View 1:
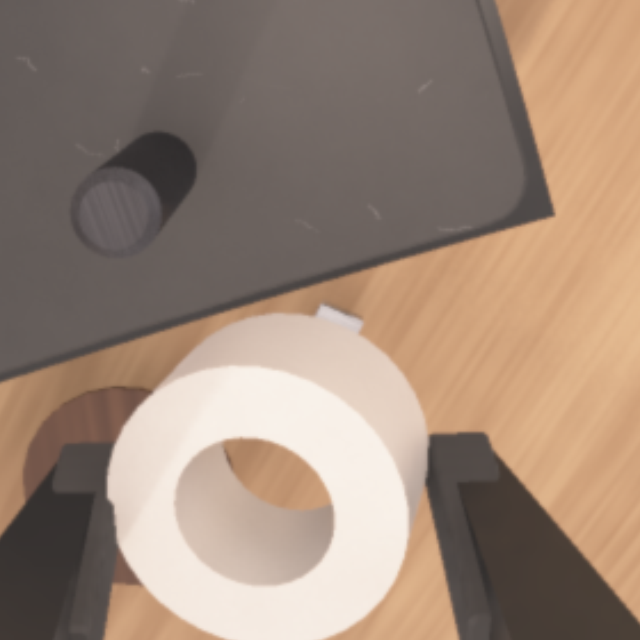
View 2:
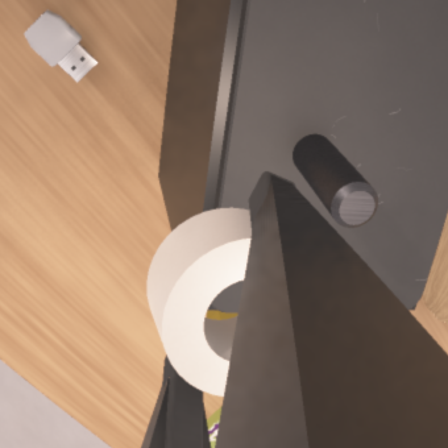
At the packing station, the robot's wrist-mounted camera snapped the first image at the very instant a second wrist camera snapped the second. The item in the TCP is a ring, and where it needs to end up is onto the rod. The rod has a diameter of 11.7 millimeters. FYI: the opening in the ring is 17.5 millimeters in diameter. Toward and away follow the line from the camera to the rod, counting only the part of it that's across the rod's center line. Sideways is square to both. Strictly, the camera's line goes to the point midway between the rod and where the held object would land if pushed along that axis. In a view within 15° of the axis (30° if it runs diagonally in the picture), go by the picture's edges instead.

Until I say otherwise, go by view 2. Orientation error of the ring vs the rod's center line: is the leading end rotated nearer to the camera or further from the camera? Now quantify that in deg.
Further, 5.6°
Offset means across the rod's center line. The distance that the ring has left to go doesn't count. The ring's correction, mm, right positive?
33.4 mm
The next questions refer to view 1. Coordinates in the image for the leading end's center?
[292, 444]
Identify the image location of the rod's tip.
[113, 215]
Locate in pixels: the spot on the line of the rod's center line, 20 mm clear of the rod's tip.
[75, 254]
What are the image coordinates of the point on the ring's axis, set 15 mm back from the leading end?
[262, 497]
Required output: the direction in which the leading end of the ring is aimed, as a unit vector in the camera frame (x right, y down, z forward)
[0.21, -0.39, 0.90]
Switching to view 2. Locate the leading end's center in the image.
[223, 282]
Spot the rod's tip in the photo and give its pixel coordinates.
[357, 208]
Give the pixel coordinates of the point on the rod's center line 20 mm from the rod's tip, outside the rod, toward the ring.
[391, 250]
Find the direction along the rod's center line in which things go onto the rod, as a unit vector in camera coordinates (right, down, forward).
[-0.20, -0.51, 0.84]
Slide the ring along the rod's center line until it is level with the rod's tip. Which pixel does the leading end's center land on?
[215, 257]
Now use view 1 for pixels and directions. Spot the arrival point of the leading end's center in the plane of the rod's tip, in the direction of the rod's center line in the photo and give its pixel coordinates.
[297, 411]
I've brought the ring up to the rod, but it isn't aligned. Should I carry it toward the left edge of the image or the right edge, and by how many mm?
The left edge, 31.1 mm
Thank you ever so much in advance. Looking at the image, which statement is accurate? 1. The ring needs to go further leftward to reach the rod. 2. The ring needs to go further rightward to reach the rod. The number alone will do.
1
